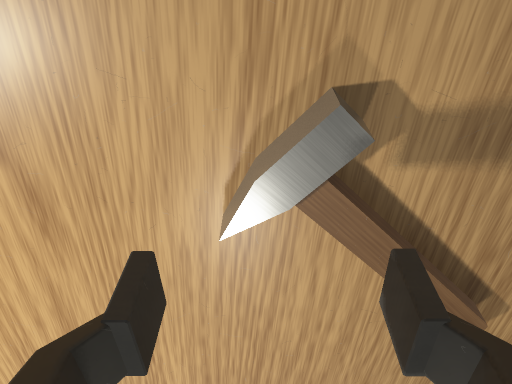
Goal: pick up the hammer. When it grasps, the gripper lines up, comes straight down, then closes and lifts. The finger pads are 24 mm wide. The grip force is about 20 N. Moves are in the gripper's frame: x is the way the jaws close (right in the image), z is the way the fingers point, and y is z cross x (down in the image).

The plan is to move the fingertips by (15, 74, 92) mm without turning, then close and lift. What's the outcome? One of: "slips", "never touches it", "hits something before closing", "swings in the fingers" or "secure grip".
hits something before closing
